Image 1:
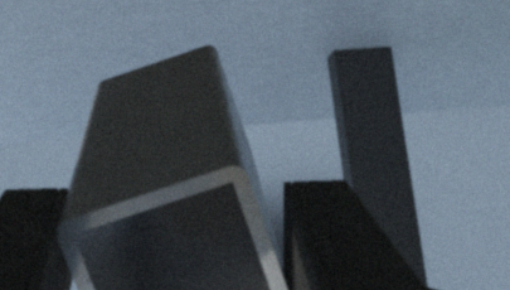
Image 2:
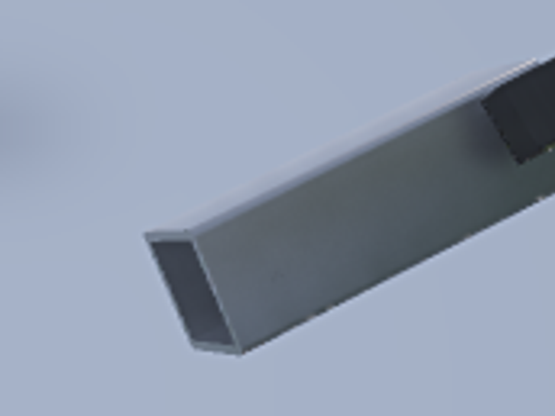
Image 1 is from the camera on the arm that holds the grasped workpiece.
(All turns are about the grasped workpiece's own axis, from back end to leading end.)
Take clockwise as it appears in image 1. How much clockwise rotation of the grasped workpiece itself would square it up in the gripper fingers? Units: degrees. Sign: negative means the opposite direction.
17.6
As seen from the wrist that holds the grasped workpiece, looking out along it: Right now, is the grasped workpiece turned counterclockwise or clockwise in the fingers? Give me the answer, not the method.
Counterclockwise
